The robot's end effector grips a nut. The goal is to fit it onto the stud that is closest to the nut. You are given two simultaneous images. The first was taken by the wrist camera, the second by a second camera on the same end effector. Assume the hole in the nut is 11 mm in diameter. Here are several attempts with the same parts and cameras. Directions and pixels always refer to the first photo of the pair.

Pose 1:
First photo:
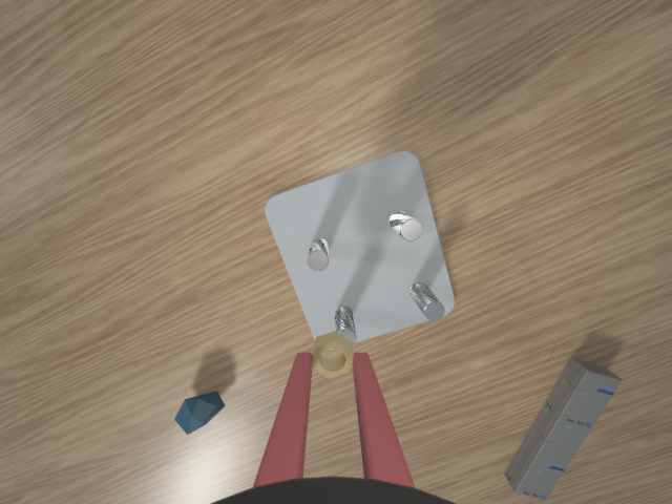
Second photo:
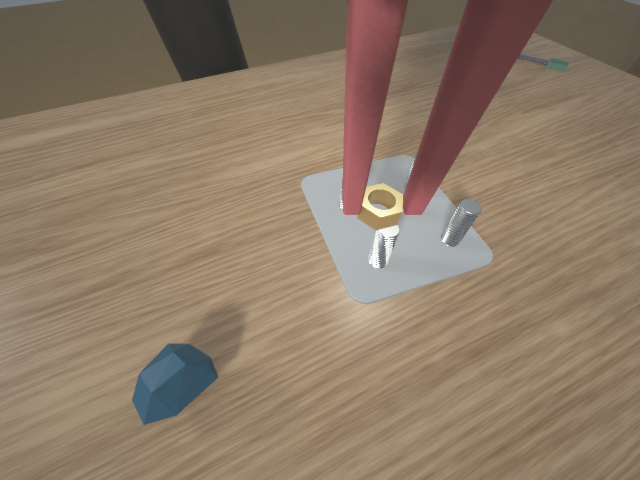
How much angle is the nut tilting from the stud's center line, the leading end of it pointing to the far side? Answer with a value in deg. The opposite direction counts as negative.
-1

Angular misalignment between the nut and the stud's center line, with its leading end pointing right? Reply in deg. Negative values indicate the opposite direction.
-1

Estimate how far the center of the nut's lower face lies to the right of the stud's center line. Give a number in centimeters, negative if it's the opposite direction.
-0.66
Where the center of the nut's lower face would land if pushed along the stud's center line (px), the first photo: (331, 337)
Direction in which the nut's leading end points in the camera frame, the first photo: [-0.01, -0.27, 0.96]

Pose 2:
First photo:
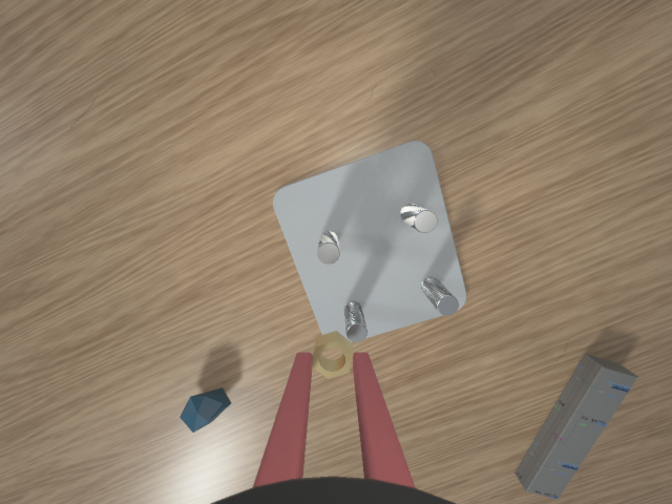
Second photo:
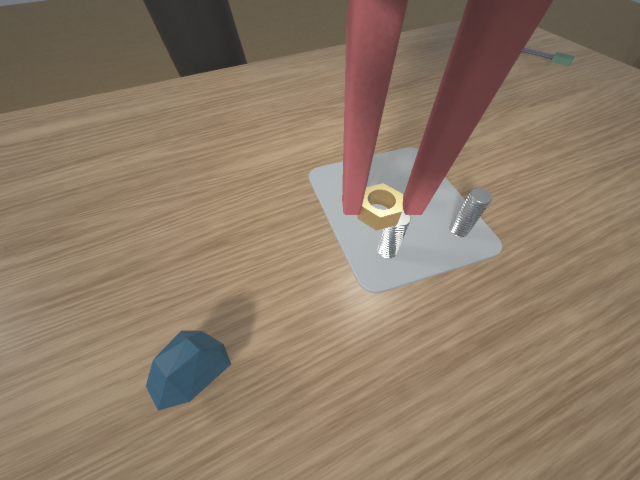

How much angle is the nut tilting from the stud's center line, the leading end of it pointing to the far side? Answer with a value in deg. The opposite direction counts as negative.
0

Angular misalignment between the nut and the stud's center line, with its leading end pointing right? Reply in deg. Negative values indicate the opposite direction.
0

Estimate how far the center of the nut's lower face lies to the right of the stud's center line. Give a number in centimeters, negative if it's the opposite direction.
-1.16
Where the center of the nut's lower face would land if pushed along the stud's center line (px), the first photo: (332, 341)
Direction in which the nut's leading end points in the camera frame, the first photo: [0.01, -0.26, 0.97]
